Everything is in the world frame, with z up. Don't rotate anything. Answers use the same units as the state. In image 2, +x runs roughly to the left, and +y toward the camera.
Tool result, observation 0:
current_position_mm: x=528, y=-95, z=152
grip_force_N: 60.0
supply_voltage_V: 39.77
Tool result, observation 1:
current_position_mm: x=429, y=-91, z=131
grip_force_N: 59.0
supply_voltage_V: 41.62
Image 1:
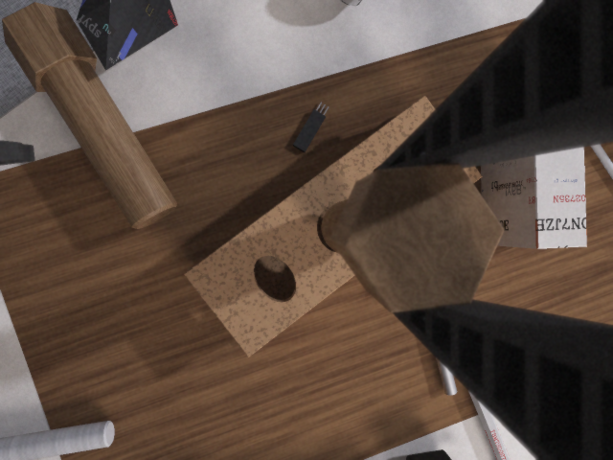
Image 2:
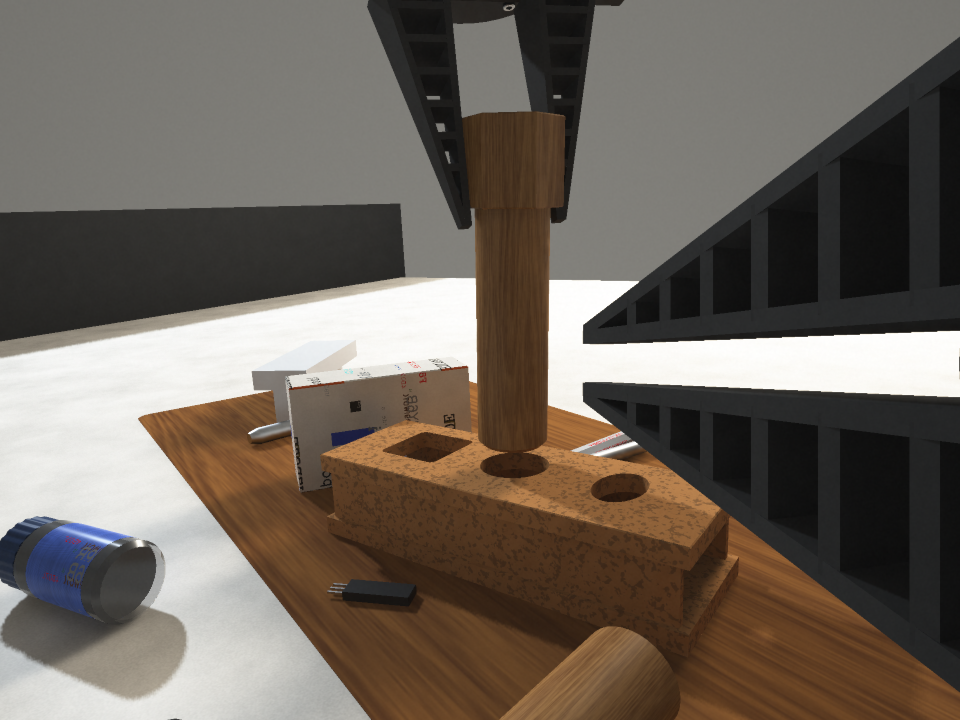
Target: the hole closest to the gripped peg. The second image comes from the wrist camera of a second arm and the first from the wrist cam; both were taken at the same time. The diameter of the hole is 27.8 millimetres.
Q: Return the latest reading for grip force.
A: 59.0 N

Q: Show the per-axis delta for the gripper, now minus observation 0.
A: x=-99, y=4, z=-21

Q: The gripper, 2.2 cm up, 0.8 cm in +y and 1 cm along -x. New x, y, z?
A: x=419, y=-83, z=153

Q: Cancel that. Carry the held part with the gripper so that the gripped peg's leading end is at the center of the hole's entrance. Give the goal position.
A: x=429, y=-90, z=121
